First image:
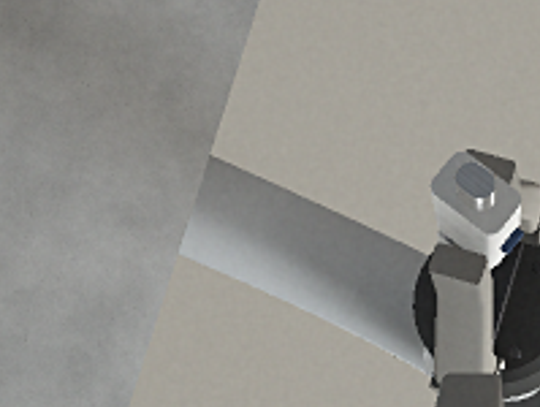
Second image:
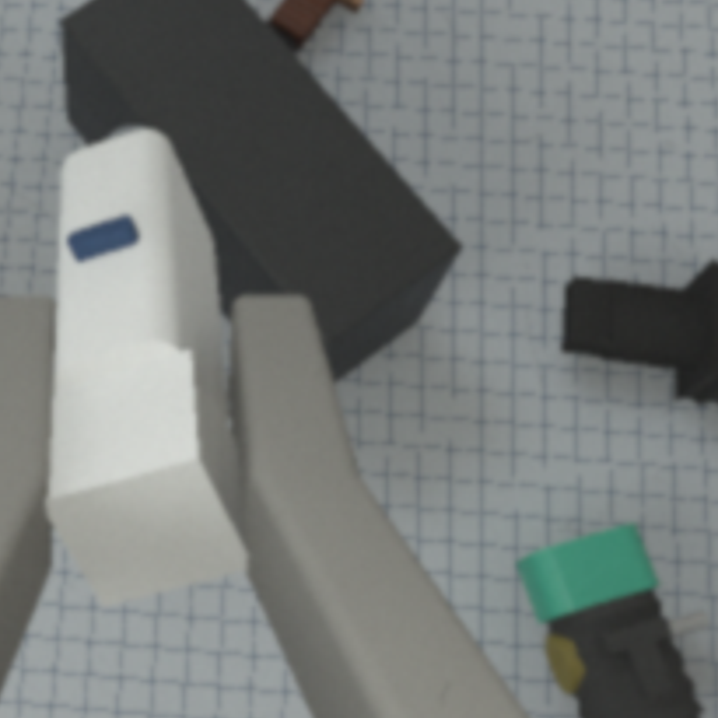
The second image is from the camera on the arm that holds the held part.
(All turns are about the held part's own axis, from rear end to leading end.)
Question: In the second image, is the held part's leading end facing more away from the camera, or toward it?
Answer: Away
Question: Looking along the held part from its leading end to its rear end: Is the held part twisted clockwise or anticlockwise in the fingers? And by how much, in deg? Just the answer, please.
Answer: Clockwise, 22 degrees
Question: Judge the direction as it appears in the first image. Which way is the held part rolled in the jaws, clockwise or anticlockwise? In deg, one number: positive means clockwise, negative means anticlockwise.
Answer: +22
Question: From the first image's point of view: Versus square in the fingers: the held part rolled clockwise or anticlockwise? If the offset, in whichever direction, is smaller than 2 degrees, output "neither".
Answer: Clockwise
